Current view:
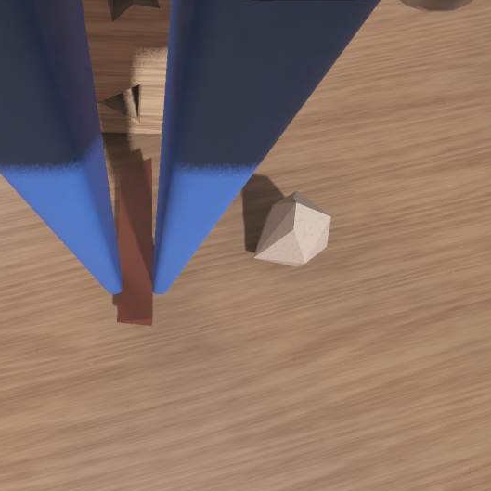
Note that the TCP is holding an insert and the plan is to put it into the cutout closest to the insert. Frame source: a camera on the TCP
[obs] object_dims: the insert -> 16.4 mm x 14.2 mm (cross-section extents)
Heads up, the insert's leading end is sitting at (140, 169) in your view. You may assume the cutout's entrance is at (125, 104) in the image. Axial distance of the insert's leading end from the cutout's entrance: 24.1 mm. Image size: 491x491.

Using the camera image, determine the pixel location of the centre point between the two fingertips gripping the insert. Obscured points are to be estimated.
(137, 286)

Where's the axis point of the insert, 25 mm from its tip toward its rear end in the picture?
(140, 219)

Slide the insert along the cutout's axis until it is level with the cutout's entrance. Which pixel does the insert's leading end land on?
(140, 123)

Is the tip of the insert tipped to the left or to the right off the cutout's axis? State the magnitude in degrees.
0°

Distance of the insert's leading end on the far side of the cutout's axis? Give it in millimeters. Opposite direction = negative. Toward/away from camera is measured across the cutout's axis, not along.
+10.8

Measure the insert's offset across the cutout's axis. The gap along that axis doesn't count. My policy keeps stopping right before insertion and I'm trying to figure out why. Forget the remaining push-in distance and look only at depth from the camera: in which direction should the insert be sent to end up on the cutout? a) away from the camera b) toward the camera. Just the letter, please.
b
